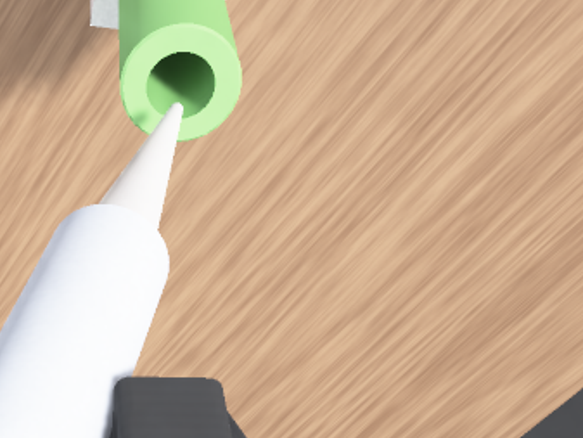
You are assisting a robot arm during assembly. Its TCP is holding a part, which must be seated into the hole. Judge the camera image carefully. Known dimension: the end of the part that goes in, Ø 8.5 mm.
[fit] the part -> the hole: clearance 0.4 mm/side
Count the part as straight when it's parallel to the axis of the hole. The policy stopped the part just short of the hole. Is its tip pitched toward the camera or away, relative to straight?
Its tip is pitched away from the camera.
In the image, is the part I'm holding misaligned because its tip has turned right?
Yes
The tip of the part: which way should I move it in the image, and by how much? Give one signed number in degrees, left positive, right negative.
13°
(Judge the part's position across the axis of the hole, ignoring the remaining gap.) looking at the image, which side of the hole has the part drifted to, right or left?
left
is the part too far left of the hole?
yes
